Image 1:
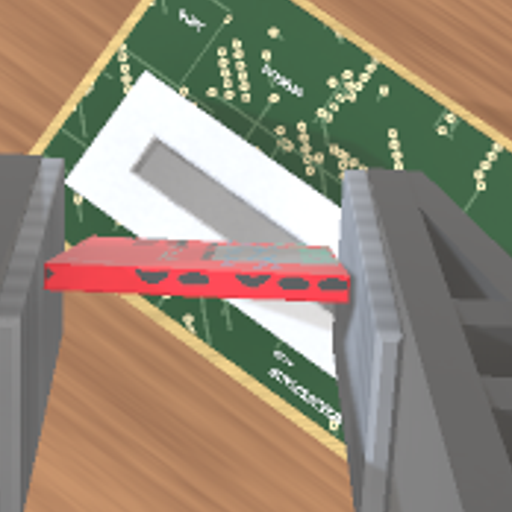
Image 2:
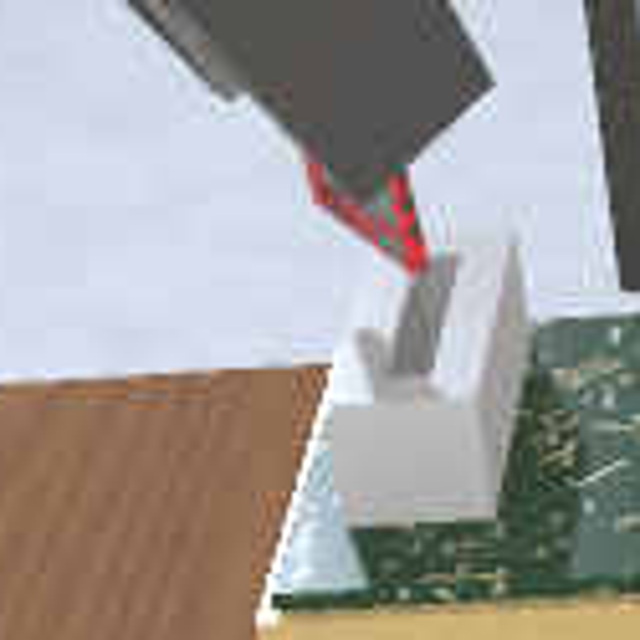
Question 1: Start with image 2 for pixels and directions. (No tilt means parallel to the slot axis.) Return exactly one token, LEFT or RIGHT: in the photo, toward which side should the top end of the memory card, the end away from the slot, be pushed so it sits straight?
RIGHT

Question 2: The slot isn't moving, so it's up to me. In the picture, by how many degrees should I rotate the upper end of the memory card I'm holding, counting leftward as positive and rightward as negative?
-4.4°

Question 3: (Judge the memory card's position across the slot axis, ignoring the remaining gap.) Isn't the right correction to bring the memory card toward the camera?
Yes

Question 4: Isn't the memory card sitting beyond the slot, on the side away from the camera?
Yes

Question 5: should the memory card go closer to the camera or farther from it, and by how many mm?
closer to the camera, 2.3 mm

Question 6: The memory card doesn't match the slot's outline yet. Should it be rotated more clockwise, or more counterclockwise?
It should be rotated more clockwise.

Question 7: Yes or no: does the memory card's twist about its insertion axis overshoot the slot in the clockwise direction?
No

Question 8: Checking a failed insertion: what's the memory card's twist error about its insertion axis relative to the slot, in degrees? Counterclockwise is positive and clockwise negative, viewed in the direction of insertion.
32.9°

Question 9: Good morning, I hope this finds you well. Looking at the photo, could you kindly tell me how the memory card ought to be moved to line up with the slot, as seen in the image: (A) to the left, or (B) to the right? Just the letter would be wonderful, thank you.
B
